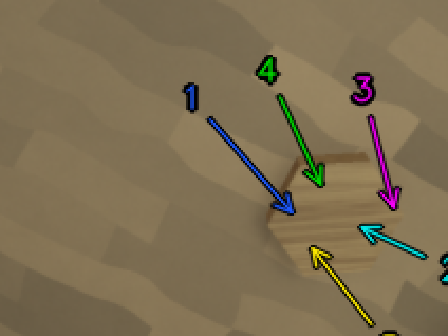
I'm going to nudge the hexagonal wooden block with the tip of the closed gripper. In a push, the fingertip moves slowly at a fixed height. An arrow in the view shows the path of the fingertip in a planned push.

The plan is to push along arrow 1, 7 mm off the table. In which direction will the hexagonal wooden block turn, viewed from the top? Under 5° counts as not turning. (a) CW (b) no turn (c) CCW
c
